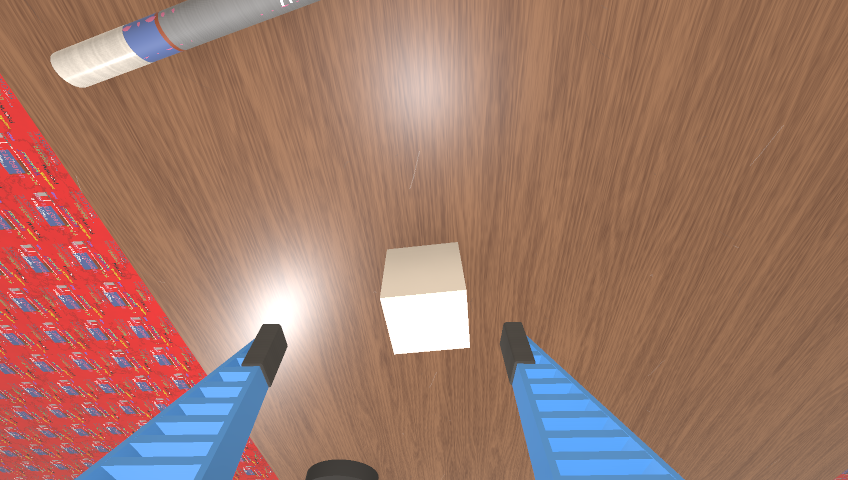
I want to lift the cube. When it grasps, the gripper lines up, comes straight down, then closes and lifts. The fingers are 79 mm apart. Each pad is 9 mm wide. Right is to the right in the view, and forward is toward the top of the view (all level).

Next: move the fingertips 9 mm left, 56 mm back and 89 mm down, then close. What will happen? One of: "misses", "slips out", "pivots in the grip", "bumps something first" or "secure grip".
bumps something first

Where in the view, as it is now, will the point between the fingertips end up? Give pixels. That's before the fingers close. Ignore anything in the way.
(393, 289)

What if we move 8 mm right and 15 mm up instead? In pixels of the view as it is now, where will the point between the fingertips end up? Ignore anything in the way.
(415, 368)

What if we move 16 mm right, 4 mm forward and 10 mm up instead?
(437, 347)

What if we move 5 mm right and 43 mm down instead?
(409, 264)

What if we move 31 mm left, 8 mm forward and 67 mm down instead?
(342, 224)
